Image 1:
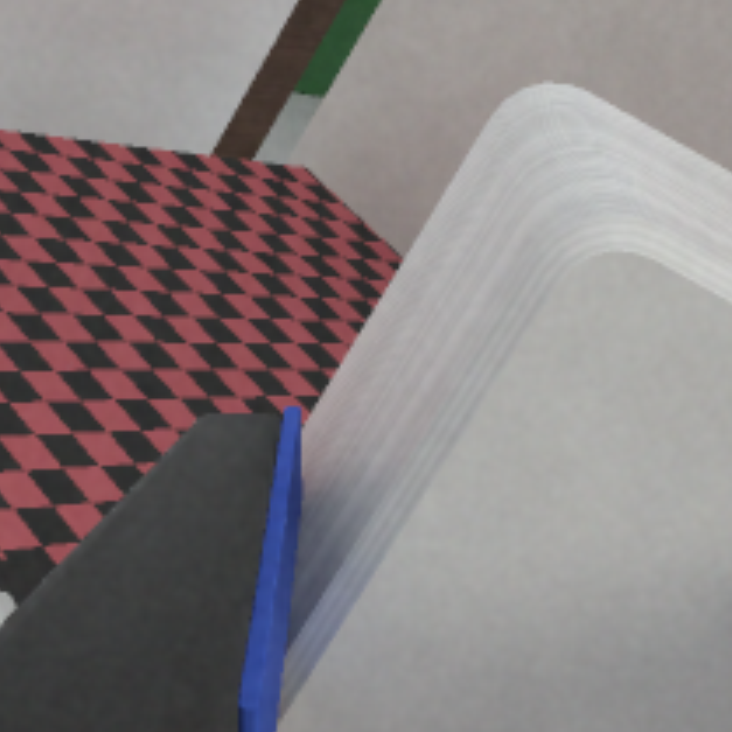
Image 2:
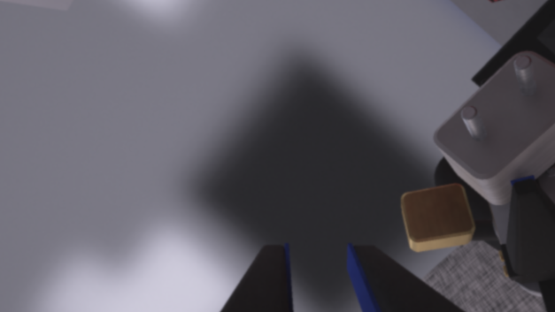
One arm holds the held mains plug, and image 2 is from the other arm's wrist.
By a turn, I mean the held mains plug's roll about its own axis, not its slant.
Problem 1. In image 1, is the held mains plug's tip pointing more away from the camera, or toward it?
away

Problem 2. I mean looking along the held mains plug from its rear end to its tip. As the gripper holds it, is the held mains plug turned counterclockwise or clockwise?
clockwise
